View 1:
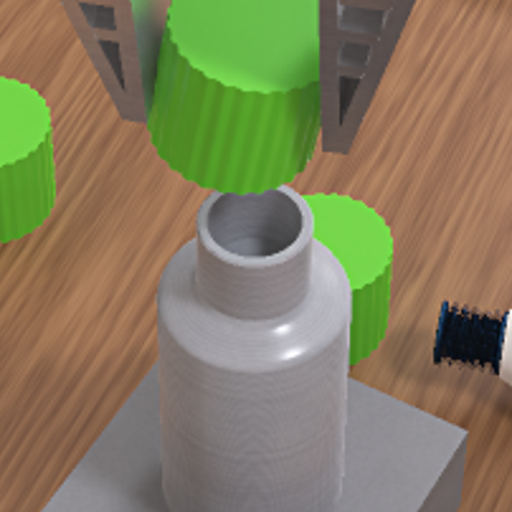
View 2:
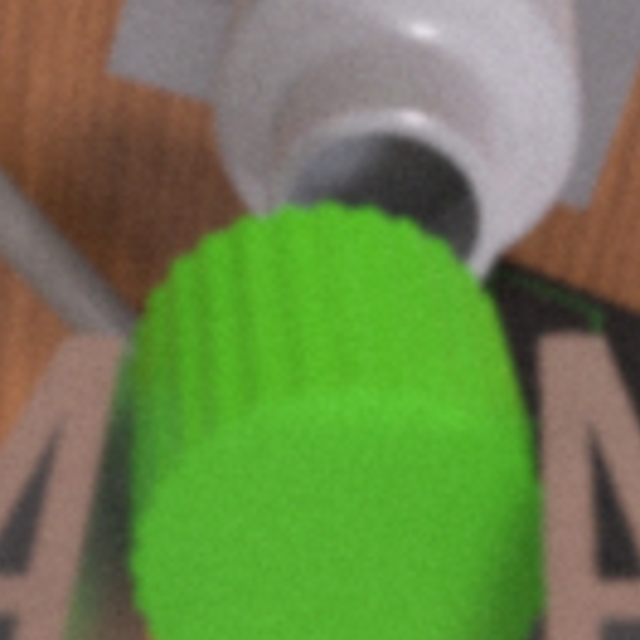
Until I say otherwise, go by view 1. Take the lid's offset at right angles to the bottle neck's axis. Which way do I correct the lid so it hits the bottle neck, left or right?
right

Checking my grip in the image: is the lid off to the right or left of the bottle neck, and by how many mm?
Left, 3.4 mm

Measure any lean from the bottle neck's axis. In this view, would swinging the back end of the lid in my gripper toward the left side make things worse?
No

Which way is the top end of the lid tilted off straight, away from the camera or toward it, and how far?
Toward the camera, 2.0 degrees

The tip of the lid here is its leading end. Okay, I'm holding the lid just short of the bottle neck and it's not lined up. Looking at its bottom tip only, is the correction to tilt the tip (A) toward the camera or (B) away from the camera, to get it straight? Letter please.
A

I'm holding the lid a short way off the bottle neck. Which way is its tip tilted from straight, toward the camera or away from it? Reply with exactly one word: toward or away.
away
